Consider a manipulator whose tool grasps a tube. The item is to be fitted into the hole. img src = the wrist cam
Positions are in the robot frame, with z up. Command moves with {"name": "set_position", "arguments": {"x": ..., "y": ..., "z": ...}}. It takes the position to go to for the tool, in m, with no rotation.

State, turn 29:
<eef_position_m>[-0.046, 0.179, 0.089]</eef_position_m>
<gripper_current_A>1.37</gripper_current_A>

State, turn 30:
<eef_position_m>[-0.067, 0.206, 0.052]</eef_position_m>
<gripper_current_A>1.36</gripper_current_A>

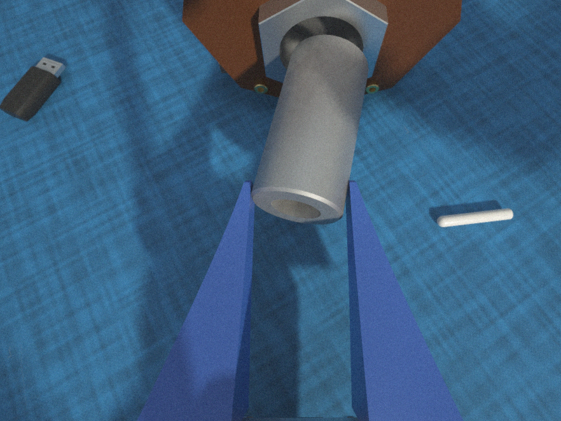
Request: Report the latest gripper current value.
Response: 1.36 A

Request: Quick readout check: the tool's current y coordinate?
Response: 0.206 m

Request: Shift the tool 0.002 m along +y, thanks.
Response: {"name": "set_position", "arguments": {"x": -0.067, "y": 0.208, "z": 0.052}}

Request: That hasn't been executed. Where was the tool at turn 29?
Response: [-0.046, 0.179, 0.089]
